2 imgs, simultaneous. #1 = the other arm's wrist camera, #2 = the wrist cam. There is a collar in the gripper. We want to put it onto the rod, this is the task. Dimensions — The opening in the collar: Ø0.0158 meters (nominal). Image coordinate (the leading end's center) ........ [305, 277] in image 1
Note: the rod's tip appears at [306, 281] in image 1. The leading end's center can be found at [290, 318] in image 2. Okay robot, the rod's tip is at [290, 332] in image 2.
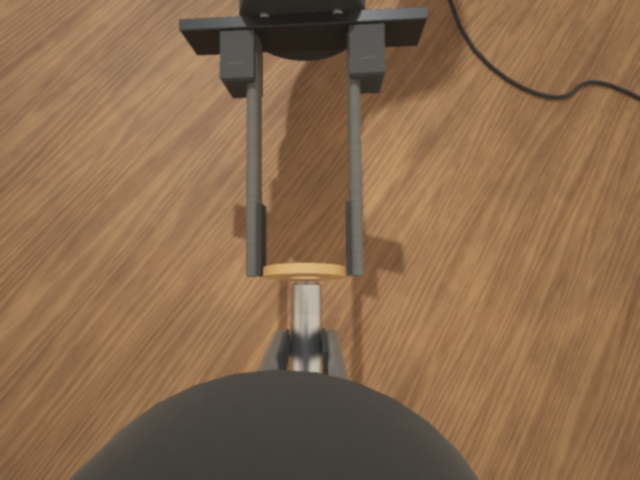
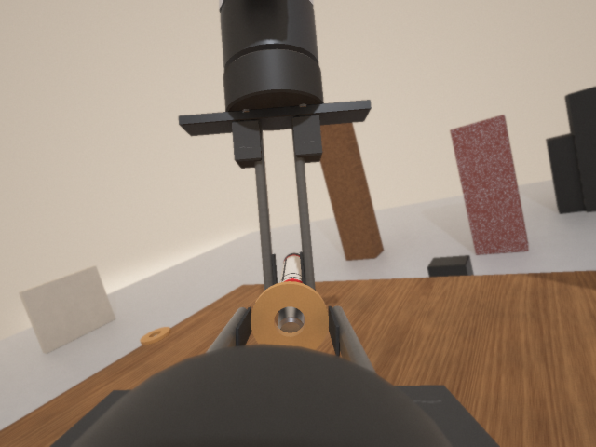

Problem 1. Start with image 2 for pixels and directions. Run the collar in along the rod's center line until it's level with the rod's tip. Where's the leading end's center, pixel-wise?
[290, 317]
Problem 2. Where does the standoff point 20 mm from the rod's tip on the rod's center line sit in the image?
[289, 352]
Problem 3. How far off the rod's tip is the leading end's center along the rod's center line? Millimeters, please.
1.3 mm
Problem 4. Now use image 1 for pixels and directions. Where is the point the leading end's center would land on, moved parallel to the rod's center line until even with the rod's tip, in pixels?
[305, 280]
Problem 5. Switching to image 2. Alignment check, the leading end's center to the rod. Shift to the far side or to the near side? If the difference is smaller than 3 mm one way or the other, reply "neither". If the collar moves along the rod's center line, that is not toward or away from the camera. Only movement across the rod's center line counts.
far side
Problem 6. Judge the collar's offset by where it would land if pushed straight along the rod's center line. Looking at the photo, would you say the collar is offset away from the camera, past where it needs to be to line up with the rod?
No
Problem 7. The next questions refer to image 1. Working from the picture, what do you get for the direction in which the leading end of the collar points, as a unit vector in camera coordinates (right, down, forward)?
[0.00, 0.98, -0.19]
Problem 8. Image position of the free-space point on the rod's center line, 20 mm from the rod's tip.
[306, 242]
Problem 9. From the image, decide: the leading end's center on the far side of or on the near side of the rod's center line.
near side
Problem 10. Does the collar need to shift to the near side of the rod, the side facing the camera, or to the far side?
far
